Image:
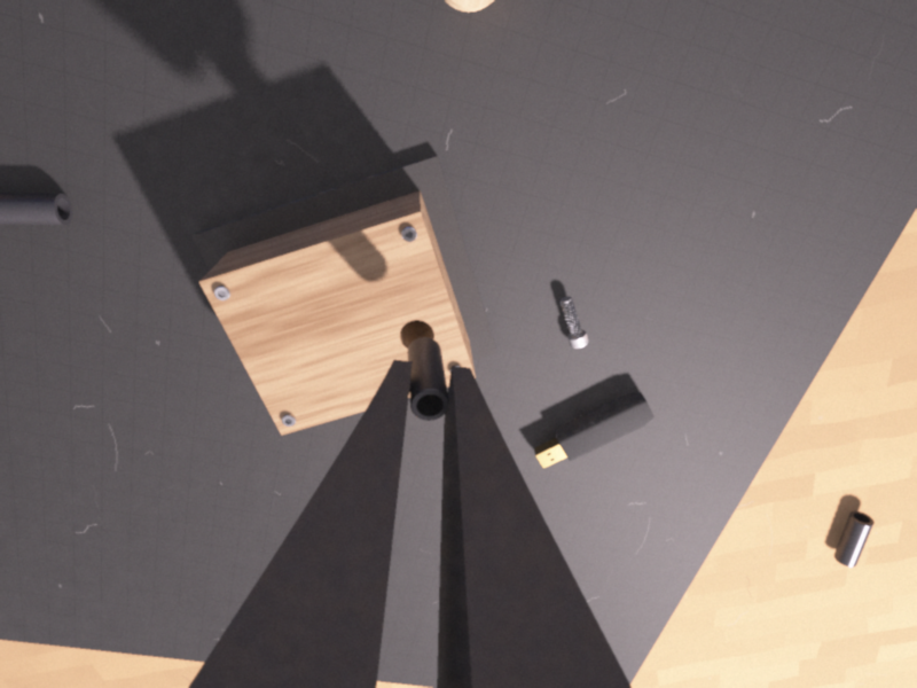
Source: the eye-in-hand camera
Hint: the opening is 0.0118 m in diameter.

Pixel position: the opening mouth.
(417, 335)
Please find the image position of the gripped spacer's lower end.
(424, 352)
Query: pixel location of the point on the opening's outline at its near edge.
(416, 320)
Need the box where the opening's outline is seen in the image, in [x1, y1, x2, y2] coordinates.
[399, 320, 434, 351]
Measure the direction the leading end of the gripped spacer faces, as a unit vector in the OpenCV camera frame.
[-0.11, -0.50, 0.86]
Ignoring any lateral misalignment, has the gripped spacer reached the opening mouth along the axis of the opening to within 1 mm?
no
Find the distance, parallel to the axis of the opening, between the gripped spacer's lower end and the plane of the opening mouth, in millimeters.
19.2 mm
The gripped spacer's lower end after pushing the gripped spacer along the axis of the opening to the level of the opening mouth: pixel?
(423, 326)
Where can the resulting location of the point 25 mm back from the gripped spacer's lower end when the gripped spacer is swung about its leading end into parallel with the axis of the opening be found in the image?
(425, 394)
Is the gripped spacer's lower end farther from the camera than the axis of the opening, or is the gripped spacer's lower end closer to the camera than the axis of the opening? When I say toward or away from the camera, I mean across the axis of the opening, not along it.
closer
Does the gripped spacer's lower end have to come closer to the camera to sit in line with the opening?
no
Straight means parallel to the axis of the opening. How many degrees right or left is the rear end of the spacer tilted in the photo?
3° right.
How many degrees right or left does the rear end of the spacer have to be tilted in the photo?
3° left.
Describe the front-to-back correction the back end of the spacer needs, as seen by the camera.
Leaning toward the camera
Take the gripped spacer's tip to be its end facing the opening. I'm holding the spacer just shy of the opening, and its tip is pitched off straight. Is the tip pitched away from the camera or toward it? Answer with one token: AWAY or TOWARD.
TOWARD
